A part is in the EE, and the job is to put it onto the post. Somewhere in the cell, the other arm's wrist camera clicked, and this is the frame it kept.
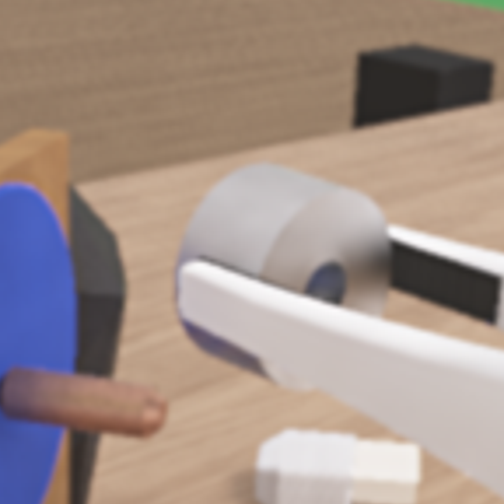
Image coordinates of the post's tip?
(163, 414)

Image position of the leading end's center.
(247, 262)

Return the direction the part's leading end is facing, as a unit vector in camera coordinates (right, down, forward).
[-0.79, -0.34, 0.51]

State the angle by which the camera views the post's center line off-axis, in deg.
75°

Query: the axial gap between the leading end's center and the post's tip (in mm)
12.4 mm

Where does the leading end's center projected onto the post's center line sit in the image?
(237, 425)

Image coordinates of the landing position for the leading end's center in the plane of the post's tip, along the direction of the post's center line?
(169, 251)

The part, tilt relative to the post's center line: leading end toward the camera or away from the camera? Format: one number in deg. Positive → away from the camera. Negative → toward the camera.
+28

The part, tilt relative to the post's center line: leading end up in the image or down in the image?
Up

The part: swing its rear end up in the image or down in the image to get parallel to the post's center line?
Up

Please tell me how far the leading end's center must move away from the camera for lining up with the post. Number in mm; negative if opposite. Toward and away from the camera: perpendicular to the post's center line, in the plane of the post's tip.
+8.0

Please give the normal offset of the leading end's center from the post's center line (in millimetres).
27.0 mm

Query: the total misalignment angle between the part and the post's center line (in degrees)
30°
